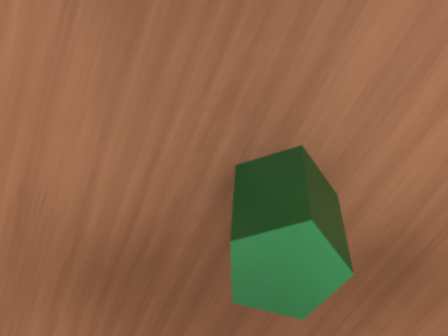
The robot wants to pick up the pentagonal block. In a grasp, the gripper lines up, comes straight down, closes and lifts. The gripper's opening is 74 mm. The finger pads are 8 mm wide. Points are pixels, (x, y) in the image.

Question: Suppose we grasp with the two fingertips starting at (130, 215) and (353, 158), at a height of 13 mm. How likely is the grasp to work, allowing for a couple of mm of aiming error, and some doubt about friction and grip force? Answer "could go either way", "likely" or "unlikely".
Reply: could go either way
